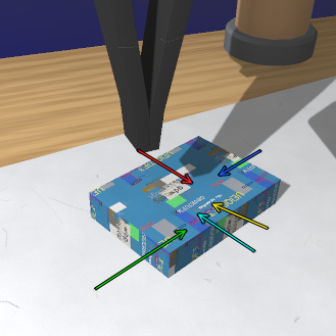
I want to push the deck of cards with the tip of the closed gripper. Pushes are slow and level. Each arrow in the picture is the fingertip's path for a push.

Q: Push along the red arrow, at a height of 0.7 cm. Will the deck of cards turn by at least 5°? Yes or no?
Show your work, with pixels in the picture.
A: The push goes from (138, 150) to (191, 182).
In the picture, it goes mostly right.
The center of mass is at (185, 198).
The push's line passes above the center of mass.
Pushing right, above the center of mass, turns it clockwise.
Answer: Yes
